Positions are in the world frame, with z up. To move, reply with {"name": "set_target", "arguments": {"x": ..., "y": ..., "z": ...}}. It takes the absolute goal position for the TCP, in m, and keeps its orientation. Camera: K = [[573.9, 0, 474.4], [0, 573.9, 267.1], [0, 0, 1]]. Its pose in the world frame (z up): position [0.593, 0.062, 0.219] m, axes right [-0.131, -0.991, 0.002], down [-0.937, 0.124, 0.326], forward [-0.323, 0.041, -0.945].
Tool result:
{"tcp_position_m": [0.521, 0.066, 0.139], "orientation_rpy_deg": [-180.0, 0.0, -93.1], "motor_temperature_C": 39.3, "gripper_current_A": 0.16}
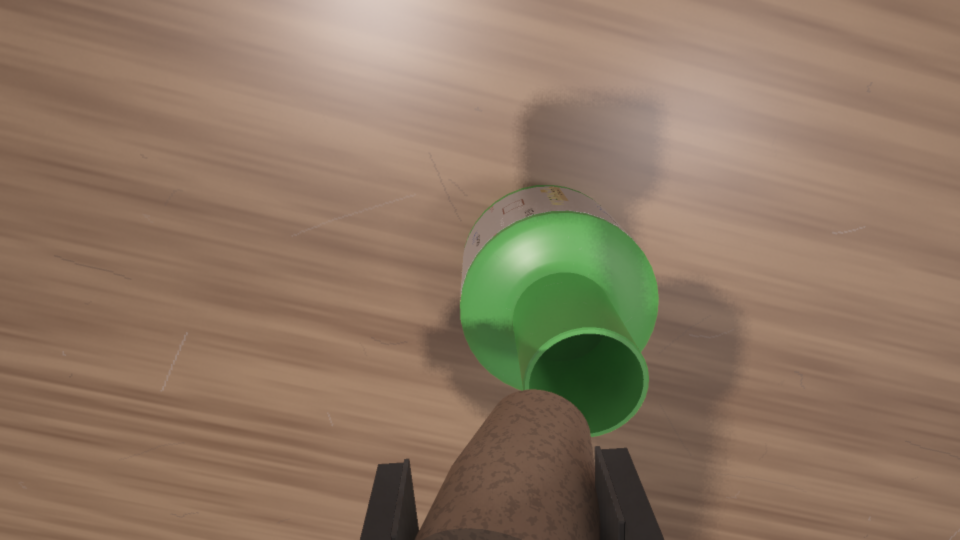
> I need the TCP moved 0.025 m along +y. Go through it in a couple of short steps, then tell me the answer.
Now at [0.521, 0.066, 0.139]
Move by [0.000, 0.025, 0.000]
x: 0.521 + 0.000 = 0.521
y: 0.066 + 0.025 = 0.091
z: 0.139 + 0.000 = 0.139
Answer: {"name": "set_target", "arguments": {"x": 0.521, "y": 0.091, "z": 0.139}}
